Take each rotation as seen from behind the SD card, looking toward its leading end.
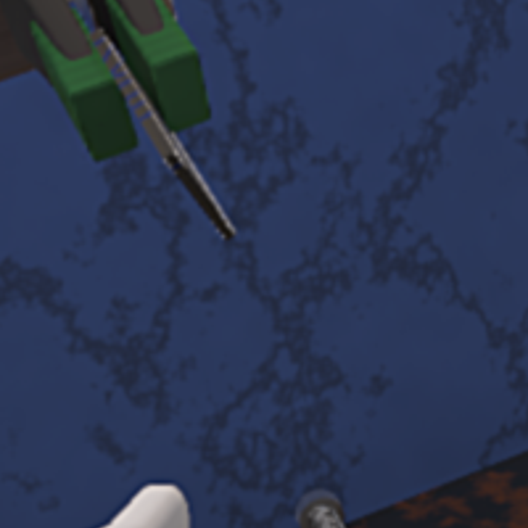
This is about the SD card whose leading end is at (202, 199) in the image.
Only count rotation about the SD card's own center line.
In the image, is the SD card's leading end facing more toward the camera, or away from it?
Toward

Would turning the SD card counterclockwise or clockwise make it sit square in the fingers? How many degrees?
16° counterclockwise
